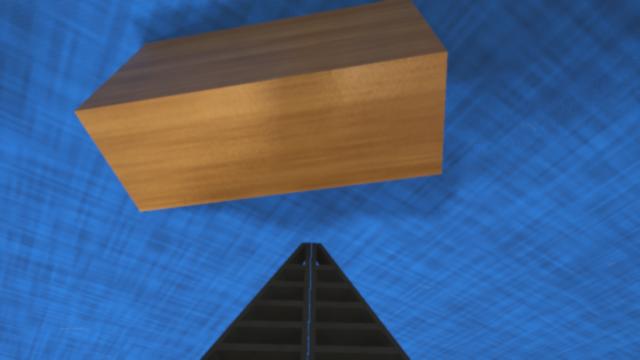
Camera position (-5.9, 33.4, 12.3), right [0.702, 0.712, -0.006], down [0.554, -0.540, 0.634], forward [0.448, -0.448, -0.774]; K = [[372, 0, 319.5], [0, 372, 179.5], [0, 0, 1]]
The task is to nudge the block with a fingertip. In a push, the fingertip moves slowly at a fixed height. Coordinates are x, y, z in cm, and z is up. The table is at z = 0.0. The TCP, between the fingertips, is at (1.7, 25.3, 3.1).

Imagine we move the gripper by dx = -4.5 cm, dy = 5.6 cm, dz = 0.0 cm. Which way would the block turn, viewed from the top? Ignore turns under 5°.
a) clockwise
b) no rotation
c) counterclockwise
c

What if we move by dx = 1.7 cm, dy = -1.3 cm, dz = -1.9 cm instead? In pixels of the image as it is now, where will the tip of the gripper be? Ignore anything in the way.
(318, 248)

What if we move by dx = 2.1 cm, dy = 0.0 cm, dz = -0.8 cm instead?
(347, 258)

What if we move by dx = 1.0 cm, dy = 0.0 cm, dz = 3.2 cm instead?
(330, 341)

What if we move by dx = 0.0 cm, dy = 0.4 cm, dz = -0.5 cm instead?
(318, 235)
